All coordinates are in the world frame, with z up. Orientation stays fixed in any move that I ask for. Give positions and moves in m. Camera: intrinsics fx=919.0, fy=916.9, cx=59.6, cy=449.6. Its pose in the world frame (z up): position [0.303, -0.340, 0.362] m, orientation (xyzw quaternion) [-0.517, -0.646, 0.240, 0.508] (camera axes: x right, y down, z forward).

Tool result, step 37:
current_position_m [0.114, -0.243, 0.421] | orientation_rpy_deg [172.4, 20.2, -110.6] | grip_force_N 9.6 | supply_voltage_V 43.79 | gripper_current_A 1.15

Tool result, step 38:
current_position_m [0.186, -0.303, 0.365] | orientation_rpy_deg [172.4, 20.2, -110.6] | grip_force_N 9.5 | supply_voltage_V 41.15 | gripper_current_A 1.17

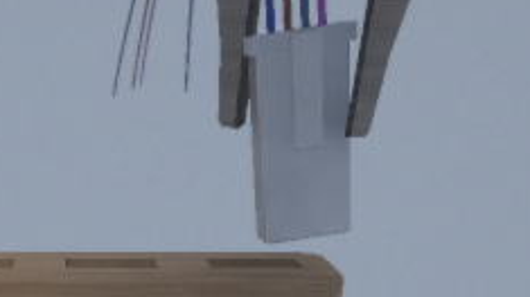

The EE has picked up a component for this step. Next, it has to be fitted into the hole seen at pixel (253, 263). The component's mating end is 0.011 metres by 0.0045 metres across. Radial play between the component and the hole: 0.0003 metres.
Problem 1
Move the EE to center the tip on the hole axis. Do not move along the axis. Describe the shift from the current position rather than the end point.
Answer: [0.002, -0.006, -0.003]
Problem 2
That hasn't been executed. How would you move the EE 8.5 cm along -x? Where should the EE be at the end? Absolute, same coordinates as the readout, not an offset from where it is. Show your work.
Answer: Now at [0.186, -0.303, 0.365]
Move by [-0.085, 0.000, 0.000]
x: 0.186 - 0.085 = 0.101
y: -0.303 + 0.000 = -0.303
z: 0.365 + 0.000 = 0.365
Final answer: [0.101, -0.303, 0.365]
